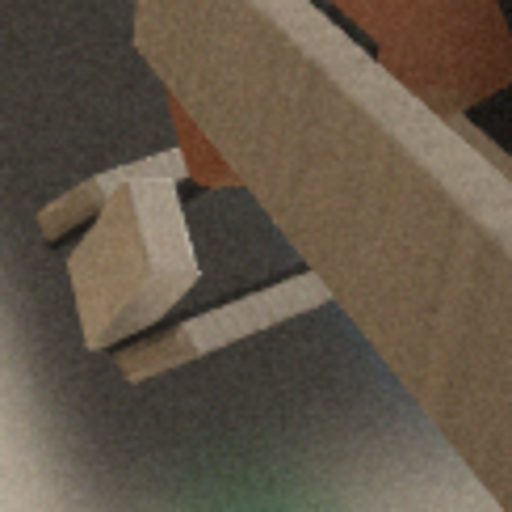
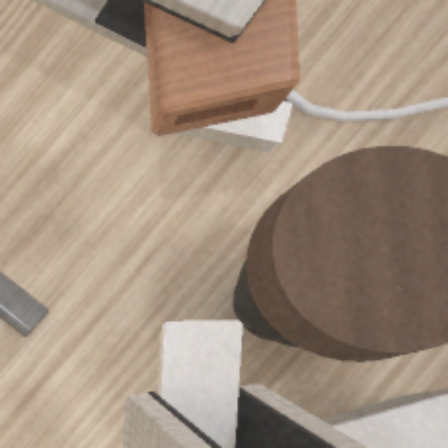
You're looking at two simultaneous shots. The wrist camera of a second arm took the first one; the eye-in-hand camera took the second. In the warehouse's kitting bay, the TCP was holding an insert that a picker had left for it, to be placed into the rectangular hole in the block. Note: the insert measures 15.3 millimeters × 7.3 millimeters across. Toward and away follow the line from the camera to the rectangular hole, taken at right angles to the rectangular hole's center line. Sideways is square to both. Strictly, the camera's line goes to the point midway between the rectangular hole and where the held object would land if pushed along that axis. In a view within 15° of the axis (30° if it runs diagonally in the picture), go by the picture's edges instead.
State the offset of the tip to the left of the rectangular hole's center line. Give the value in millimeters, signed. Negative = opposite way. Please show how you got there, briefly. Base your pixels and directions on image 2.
Tip at (200,321), rectangular hole at (215,113)
Gap along the axis ≈ 47.6 mm
Pushed straight in, it lands at (189,113)
Its miss has a component of 26.8 px left
Scale that way ≈ 5.25 px/mm
Offset = 26.8 / 5.25 = 5.1 mm
So: +5.1
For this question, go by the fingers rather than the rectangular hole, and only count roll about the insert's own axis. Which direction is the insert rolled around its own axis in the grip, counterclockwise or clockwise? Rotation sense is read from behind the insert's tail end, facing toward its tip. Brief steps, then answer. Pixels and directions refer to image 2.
Across its tip, its midline runs from (166,321) to (235,321)
Square in the fingers, that would run from (169,321) to (231,322)
So it's rolled about 19° counterclockwise
So: counterclockwise
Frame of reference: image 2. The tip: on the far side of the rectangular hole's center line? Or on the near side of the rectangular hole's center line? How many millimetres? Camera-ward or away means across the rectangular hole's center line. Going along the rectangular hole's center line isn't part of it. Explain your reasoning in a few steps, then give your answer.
Image 2: tip at (200,321), rectangular hole at (215,113)
Image 1: tip at (161,225), rectangular hole at (245,84)
Let g be the gap along the axis, d the offset away from image 2's camera, and s the offset to the right in image 2
s ≈ -5.1 mm
In image 2 it looks 44.1 mm out along the axis: 0.96 g + 0.28 d = 44.1
In image 1 it looks 7.3 mm across the axis (down is positive): -0.7 d - 0.72 s = 7.3
Solving: g = 47.4 mm, d = -5.2 mm
So: 5.2 mm to the near side
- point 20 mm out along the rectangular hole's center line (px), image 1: (186,134)
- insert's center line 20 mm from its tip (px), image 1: (127,266)
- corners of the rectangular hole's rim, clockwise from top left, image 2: (178,116), (261,98), (252,111), (173,127)
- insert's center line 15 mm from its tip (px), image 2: (196,385)
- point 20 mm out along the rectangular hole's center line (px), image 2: (220,201)
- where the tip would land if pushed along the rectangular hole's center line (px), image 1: (297,129)
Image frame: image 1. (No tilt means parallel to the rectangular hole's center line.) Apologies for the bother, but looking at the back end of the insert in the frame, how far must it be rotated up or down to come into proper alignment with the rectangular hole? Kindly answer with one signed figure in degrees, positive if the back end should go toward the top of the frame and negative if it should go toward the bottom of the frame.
+6°
